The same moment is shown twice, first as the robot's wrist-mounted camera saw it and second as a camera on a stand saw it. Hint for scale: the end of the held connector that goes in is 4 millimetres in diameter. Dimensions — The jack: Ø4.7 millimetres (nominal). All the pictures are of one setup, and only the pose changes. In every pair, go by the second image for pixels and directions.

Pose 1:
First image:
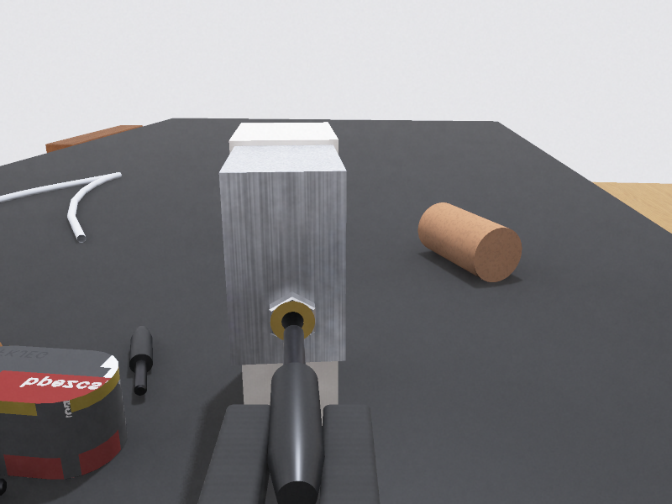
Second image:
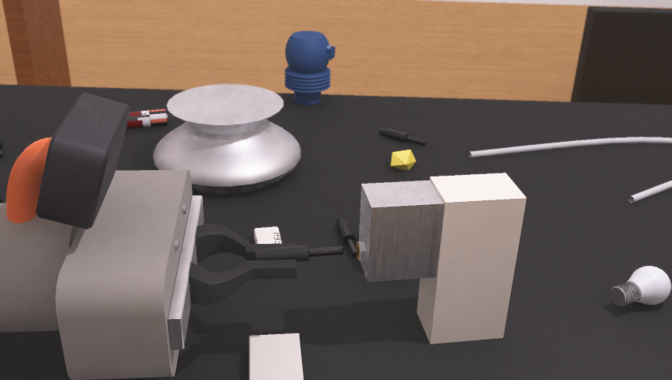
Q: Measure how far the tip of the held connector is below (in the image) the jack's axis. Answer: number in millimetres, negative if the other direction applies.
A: -0.9
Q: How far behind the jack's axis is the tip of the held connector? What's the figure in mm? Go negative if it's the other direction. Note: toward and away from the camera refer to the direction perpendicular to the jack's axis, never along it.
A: -0.8
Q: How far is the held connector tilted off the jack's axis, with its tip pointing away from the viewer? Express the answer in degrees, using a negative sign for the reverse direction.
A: -1
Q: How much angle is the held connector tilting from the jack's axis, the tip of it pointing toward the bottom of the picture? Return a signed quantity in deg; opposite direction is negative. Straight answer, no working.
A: -1
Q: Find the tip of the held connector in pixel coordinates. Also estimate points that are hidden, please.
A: [343, 250]
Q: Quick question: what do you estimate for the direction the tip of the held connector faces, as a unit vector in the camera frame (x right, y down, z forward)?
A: [0.99, -0.07, 0.15]

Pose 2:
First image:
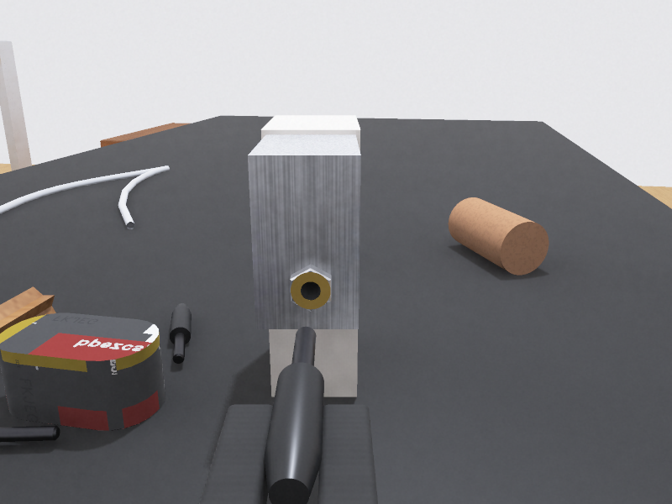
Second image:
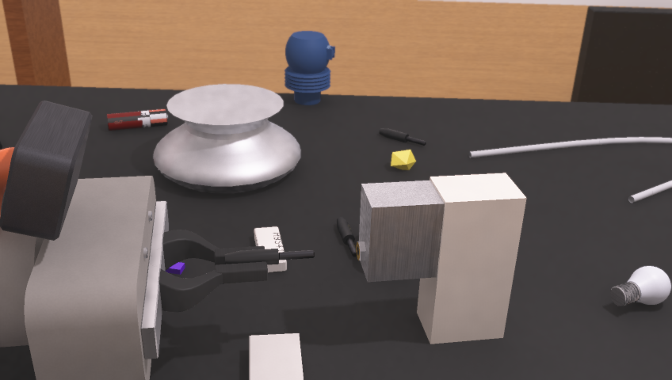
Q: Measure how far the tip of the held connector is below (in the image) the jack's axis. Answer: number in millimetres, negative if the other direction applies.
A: 0.0
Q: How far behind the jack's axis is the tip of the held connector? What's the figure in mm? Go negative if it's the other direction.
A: 0.0
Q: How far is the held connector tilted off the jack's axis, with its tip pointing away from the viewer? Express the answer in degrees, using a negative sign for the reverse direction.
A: 0
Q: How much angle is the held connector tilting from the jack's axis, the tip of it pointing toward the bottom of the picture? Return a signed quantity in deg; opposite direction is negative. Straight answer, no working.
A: 0
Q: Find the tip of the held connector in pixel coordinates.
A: [314, 253]
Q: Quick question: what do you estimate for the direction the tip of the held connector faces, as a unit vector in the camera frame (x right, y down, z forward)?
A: [0.99, -0.05, 0.16]

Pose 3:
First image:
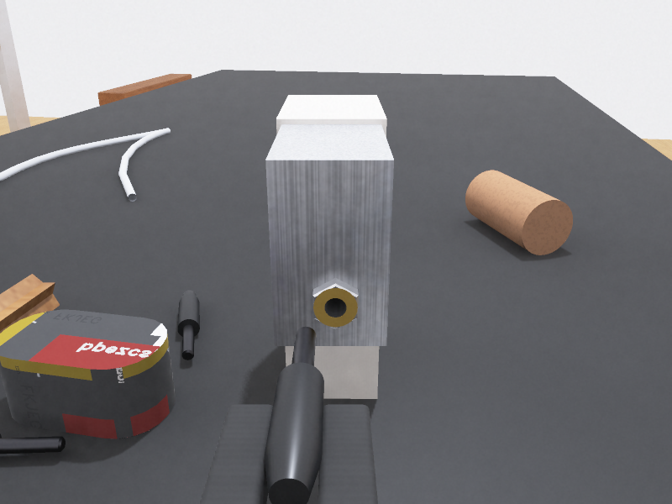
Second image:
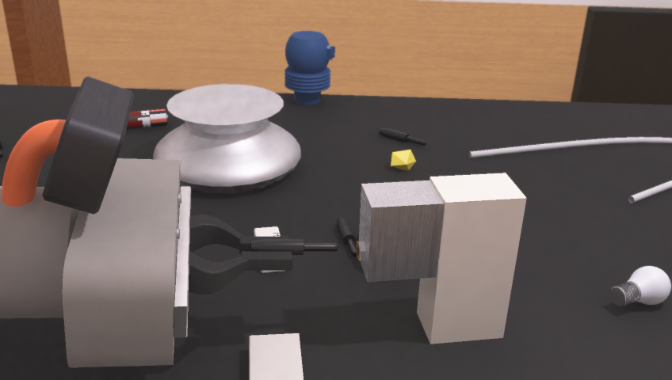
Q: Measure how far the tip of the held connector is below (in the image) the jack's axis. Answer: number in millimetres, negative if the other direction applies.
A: -2.5
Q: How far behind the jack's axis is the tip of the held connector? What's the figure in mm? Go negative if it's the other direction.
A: 5.3
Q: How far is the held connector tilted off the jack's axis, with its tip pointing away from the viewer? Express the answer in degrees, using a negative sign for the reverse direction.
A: 3
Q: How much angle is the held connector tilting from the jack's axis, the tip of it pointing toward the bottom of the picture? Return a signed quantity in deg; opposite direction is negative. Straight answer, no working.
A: 4
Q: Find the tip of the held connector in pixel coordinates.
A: [337, 247]
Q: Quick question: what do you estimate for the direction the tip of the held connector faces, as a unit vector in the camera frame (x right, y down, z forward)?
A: [0.98, 0.02, 0.19]

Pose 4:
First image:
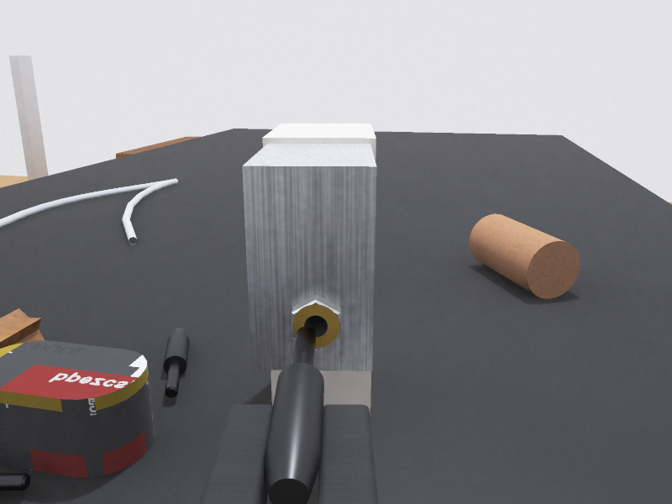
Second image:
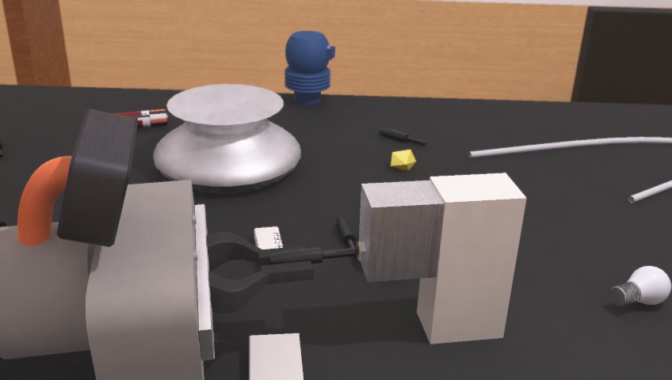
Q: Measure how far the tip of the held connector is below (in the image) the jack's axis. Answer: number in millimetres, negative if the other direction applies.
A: 0.2
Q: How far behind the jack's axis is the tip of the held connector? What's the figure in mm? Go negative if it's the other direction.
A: 2.4
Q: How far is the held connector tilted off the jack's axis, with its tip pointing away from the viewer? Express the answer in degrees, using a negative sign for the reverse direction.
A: 0
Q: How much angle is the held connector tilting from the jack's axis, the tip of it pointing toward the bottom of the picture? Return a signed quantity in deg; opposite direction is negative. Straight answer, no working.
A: -2
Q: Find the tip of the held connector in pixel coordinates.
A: [356, 251]
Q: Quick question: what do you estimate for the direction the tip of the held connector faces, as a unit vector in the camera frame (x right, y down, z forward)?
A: [0.98, -0.08, 0.17]
